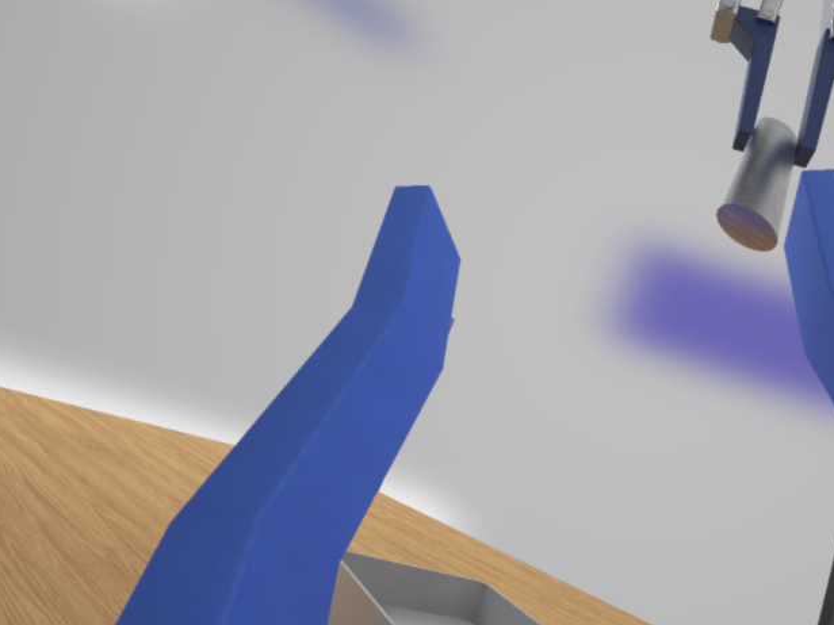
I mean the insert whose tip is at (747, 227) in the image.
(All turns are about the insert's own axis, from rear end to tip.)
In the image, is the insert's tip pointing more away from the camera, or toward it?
toward
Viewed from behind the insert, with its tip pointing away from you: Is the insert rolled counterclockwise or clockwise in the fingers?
counterclockwise
